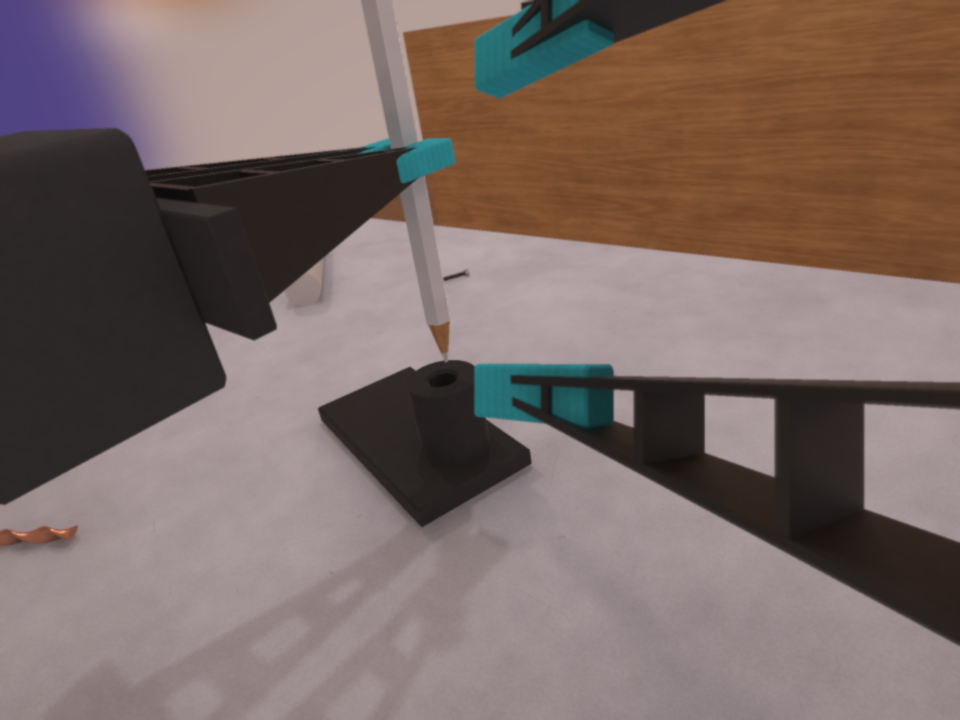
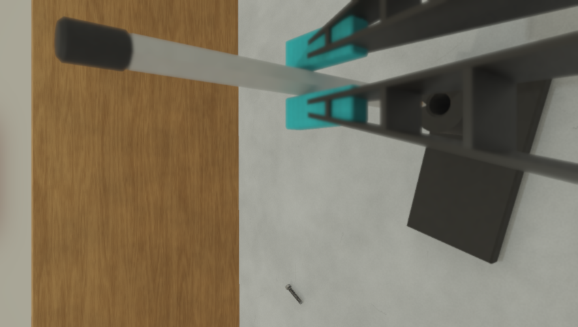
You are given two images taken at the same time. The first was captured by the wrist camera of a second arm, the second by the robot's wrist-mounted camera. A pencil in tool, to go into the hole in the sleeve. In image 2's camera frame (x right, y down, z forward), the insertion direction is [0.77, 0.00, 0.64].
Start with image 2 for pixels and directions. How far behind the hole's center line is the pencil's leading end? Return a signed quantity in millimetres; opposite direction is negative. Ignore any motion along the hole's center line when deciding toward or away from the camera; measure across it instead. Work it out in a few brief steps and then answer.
Image 2: leading end at (425, 104), hole at (438, 103)
Image 1: leading end at (446, 361), hole at (442, 377)
Let g be the gap along the axis, d the offset away from image 2's camera, and s the offset downward in image 2
s ≈ 1.6 mm
In image 2 it looks 5.3 mm out along the axis: 0.49 g + 0.87 d - 0.01 s = 5.3
In image 1 it looks 5.3 mm out along the axis: 0.87 g + 0.2 d + 0.45 s = 5.3
Solving: g = 4.4 mm, d = 3.6 mm
Answer: 3.6
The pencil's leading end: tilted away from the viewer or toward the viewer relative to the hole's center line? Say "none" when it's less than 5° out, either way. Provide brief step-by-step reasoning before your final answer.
Leading end at (425, 104)
50 mm back along its center line: (349, 91)
If it were straight, that would be at (350, 91)
The difference has a component of 0.9 px away from the viewer
At about 2.08 px/mm, that's 0.9 / 2.08 = 0.4 mm
Its rear end leans asin(0.4 / 50) = 0° that way
Answer: none
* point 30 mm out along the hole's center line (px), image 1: (426, 300)
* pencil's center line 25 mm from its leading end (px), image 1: (433, 296)
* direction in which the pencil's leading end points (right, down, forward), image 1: [0.14, 0.87, 0.47]
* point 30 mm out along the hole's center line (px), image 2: (398, 96)
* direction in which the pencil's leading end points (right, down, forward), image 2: [0.77, 0.00, 0.63]
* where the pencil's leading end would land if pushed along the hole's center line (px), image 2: (430, 105)
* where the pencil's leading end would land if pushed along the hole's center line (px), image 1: (448, 372)
